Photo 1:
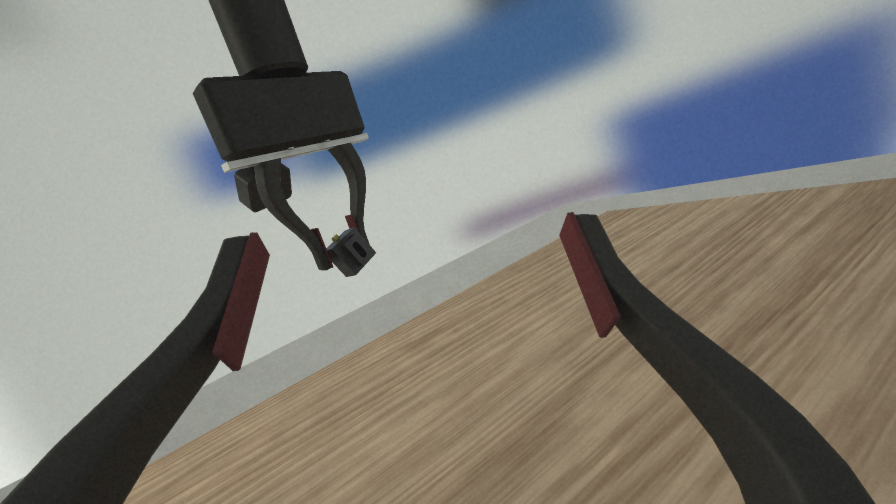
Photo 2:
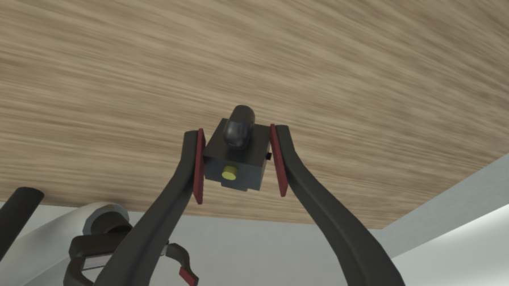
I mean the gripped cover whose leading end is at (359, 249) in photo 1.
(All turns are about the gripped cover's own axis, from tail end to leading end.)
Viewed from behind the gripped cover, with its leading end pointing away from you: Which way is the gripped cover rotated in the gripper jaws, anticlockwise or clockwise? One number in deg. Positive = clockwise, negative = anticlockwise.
19
